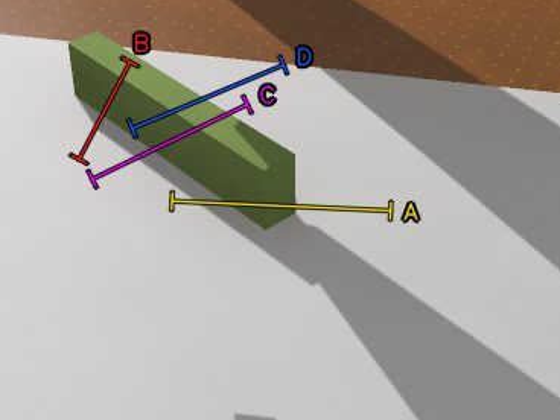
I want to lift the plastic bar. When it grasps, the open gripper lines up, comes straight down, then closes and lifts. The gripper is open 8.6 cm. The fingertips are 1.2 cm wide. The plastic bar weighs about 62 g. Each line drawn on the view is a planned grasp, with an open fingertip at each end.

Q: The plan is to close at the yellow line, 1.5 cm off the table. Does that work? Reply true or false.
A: false
